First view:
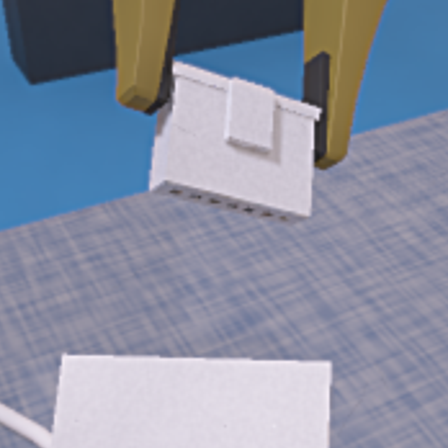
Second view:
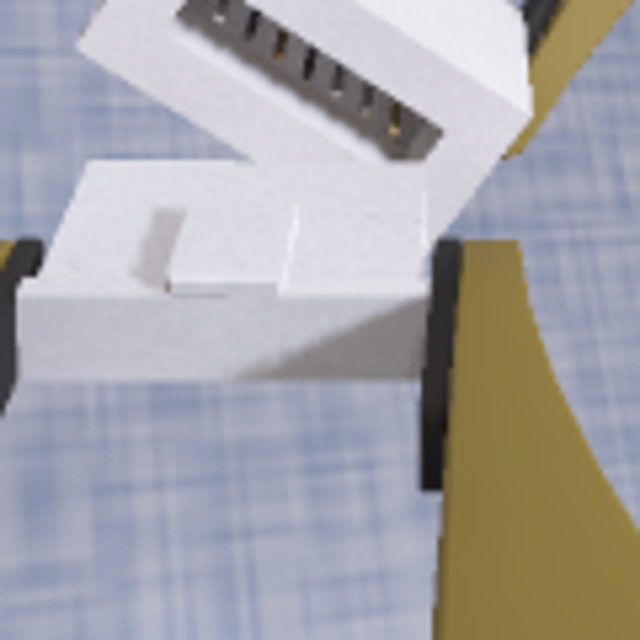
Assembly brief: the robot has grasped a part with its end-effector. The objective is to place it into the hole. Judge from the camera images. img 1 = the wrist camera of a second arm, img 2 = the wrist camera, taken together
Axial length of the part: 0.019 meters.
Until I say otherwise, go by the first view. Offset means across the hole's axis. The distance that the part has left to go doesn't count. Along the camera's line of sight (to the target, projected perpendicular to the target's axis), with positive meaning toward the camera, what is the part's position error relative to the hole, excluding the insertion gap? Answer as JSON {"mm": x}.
{"mm": 1}
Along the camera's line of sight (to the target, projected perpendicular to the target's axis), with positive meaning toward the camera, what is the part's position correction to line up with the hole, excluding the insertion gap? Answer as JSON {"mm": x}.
{"mm": -1}
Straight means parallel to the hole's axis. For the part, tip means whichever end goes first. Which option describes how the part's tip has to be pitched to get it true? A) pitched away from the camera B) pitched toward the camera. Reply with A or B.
A
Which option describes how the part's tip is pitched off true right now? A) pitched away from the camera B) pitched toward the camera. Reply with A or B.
B
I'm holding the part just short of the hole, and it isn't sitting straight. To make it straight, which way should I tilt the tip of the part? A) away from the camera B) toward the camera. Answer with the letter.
A
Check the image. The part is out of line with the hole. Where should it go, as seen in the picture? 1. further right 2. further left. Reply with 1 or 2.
2
